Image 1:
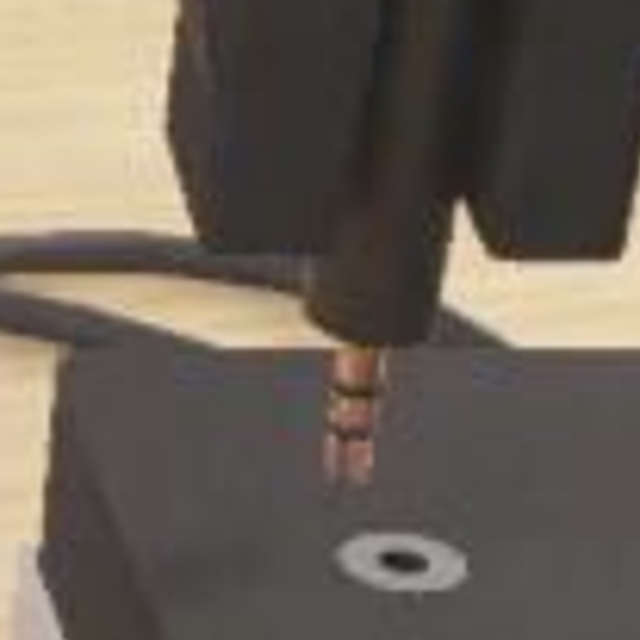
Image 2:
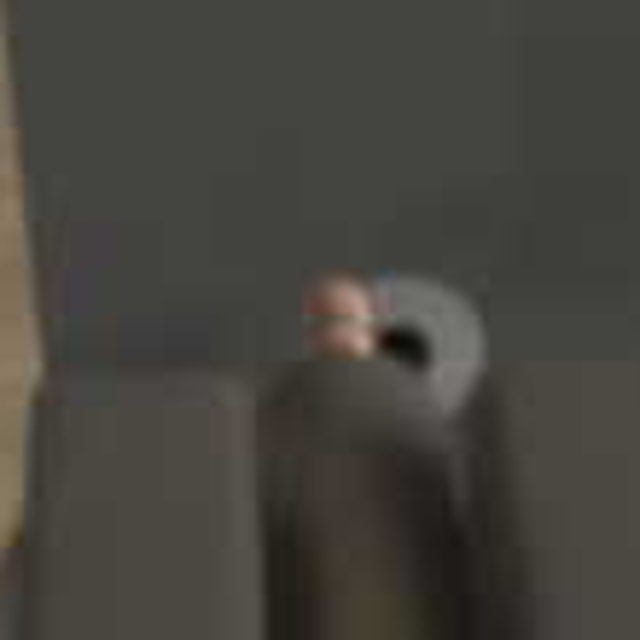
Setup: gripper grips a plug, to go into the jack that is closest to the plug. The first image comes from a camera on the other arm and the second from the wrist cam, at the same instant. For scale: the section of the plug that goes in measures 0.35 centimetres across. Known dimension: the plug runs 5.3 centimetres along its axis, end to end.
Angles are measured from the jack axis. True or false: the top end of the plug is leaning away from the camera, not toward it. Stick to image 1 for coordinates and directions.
False

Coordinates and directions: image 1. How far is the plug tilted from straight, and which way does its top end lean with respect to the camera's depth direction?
5.9 degrees, top end toward the camera

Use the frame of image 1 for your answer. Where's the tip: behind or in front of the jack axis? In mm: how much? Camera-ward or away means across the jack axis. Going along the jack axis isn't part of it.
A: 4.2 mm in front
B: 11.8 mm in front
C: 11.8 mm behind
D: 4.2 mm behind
D

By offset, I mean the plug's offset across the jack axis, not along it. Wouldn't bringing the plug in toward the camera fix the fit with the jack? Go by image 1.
Yes

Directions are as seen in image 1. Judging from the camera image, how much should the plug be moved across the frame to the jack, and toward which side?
5.4 mm toward the right

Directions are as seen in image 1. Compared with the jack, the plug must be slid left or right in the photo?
Right
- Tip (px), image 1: (343, 476)
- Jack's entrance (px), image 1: (403, 562)
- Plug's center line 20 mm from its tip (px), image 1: (380, 243)
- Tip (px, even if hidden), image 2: (331, 301)
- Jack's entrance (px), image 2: (399, 354)
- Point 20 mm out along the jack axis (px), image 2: (429, 515)
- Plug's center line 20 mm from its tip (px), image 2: (352, 499)
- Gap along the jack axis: 4.5 mm
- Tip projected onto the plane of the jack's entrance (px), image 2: (327, 270)
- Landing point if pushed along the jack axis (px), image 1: (335, 529)

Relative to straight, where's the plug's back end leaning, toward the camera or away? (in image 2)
It's leaning away from the camera.

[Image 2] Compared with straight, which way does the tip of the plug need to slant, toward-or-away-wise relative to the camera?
Away from the camera
